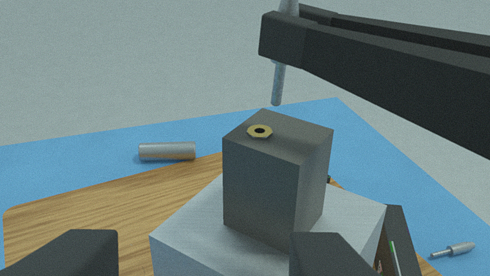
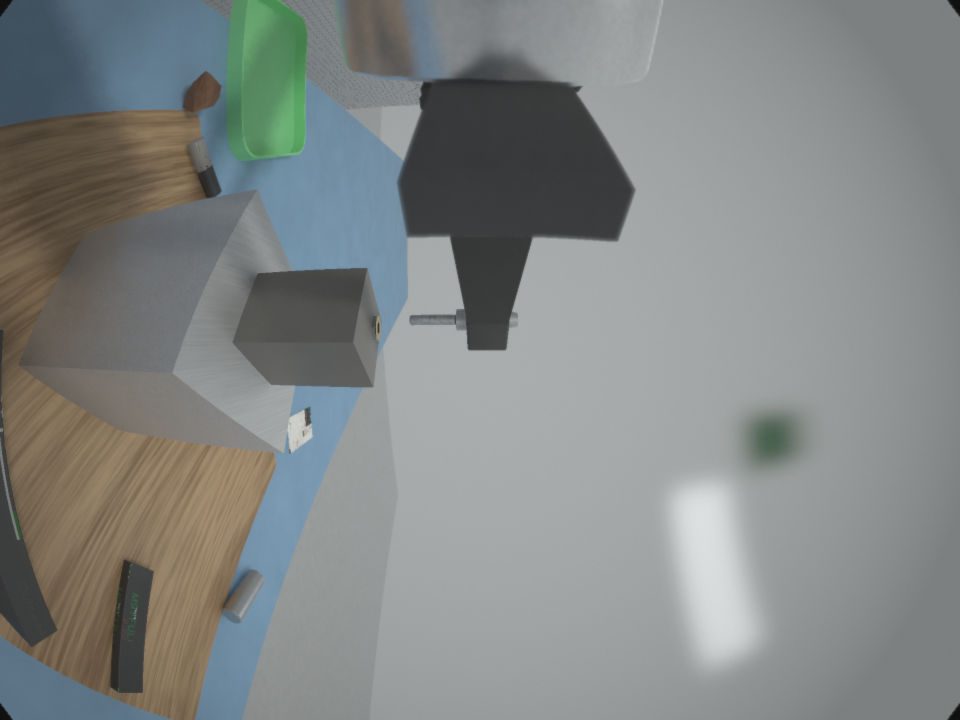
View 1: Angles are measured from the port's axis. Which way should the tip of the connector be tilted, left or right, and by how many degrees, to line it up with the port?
Right, 4 degrees
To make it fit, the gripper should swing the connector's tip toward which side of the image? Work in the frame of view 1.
Right
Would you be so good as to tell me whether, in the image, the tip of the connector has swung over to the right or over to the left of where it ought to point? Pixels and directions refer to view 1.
It has swung 4° over to the left.
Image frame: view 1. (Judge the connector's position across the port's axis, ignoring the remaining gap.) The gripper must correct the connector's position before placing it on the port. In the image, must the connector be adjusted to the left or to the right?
To the left
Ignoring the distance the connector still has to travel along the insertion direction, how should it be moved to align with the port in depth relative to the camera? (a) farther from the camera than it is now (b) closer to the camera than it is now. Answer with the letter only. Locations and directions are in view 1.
a
